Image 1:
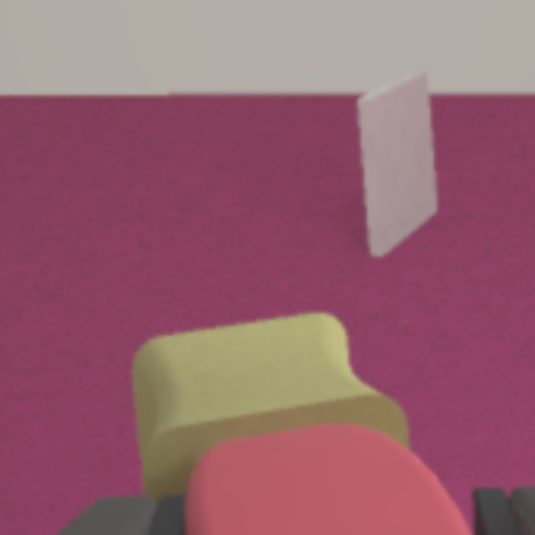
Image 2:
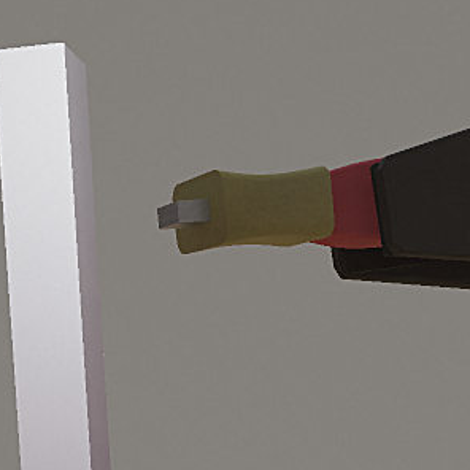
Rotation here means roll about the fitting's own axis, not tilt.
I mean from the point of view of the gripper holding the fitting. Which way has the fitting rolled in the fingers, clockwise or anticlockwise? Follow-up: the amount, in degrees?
Anticlockwise, 4 deg
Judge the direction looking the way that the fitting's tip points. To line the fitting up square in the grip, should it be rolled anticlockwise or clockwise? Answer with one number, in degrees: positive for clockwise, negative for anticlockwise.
4
